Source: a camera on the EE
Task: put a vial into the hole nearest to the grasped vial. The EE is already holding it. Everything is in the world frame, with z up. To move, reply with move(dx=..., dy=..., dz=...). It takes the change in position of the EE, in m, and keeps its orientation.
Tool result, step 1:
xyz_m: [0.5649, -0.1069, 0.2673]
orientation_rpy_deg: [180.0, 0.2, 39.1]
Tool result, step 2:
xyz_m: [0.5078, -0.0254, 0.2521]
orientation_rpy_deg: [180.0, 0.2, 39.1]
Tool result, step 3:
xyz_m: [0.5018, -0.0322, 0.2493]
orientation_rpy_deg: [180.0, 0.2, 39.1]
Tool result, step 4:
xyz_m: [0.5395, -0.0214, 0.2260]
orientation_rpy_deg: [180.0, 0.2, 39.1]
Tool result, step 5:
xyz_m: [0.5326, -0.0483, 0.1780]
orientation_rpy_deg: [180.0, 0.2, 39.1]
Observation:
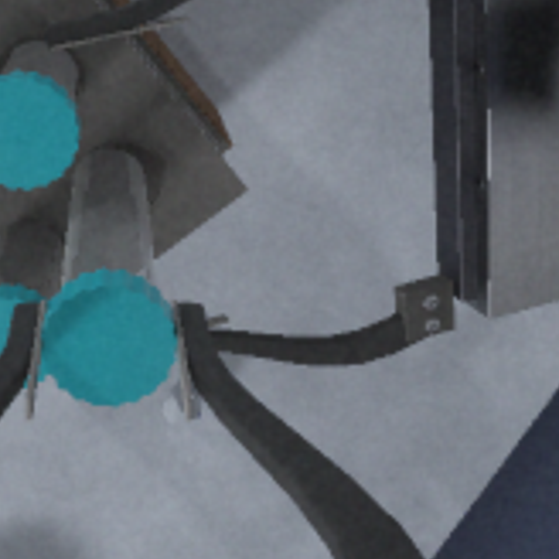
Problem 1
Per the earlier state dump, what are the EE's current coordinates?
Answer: [0.5326, -0.0483, 0.1780]
